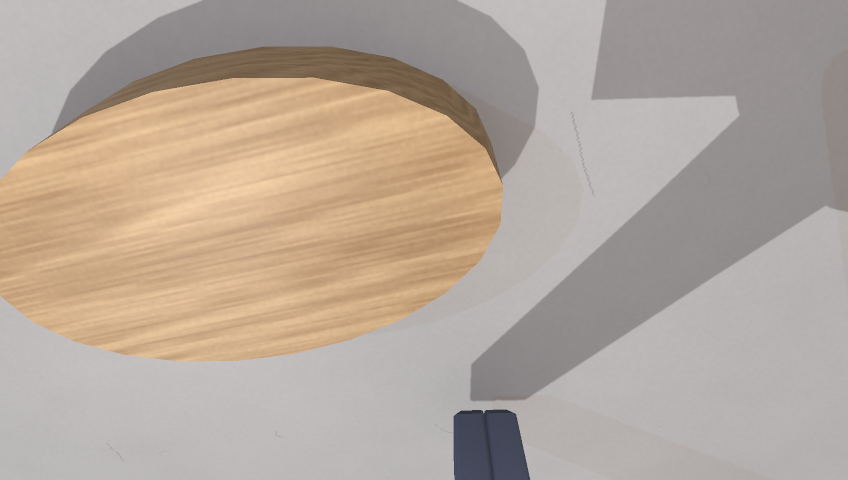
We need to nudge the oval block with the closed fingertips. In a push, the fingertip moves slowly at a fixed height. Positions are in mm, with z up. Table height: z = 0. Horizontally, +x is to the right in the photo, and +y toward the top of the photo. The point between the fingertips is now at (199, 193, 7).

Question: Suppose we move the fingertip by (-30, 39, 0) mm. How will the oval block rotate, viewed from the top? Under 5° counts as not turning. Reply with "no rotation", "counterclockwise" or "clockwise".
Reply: no rotation
